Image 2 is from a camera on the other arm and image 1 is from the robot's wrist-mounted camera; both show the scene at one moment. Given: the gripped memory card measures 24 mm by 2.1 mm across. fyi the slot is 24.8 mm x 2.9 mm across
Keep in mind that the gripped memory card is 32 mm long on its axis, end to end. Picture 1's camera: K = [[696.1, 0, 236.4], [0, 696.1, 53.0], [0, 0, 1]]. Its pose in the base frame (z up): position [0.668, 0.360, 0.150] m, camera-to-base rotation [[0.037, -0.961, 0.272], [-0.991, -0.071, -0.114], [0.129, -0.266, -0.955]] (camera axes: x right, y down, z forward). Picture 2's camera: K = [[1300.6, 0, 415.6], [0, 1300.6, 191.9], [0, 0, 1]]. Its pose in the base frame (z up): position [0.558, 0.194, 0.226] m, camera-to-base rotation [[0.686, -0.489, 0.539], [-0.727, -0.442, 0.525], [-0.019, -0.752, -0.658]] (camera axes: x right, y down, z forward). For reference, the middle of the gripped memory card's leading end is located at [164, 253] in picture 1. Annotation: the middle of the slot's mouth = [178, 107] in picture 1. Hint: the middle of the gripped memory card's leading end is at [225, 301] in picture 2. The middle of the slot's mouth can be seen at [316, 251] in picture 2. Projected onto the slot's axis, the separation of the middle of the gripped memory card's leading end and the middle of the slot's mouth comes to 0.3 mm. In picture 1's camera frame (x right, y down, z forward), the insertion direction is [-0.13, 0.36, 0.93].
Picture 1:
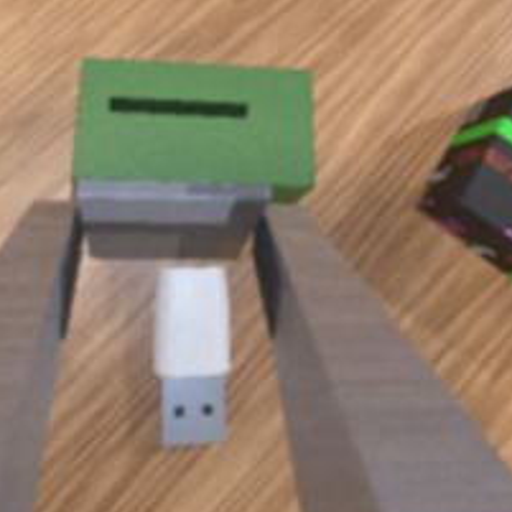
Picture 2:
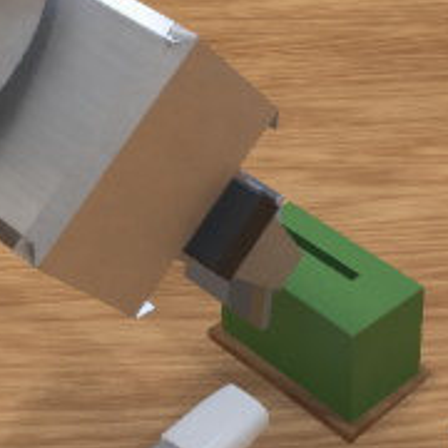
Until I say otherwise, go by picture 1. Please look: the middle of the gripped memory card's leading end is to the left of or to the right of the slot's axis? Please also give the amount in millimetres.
left, 1.6 mm
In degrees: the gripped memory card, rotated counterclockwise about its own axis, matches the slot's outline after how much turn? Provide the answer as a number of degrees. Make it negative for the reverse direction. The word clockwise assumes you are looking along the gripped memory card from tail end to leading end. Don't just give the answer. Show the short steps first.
Across its leading end, its midline runs from [90, 252] to [237, 254]
Matched to the slot, that would run from [90, 252] to [237, 255]
So it's rolled about 1° counterclockwise
So: -1
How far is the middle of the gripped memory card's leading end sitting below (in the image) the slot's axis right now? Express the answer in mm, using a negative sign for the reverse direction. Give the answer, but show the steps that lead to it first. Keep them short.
Leading end at [164, 253], slot at [178, 107]
Gap along the axis ≈ 0.3 mm
Pushed straight in, it lands at [164, 253]
Its miss has a component of 146.4 px toward the bottom of the picture
Scale that way ≈ 5.82 px/mm
Offset = 146.4 / 5.82 = 25.2 mm
So: 25.2
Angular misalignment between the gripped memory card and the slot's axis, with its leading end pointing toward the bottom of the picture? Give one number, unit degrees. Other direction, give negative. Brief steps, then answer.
Leading end at [164, 253]
30 mm back along its center line: [174, 194]
If it were straight, that would be at [173, 232]
The difference has a component of 38.1 px toward the top of the picture
At about 8.06 px/mm, that's 38.1 / 8.06 = 4.7 mm
Its tail end leans asin(4.7 / 30) = 9° that way, so its leading end points toward the bottom of the picture
So: 9
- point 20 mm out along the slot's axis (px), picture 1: [185, 70]
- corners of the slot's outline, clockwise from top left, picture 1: [109, 96], [247, 103], [247, 118], [107, 112]
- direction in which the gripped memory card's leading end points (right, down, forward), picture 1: [-0.13, 0.50, 0.86]
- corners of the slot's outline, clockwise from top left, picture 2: [273, 229], [282, 224], [360, 275], [351, 281]
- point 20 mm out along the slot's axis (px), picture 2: [316, 179]
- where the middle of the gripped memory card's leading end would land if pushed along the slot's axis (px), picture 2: [225, 302]
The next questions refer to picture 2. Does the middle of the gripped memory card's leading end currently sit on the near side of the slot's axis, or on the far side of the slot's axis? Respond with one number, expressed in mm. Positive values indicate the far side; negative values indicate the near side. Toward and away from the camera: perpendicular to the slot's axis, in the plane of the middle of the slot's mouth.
-15.7
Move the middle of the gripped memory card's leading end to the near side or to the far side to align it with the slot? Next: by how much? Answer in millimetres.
far side, 15.7 mm
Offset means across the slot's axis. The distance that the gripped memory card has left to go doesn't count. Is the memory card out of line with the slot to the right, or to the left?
left
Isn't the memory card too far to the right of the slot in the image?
No
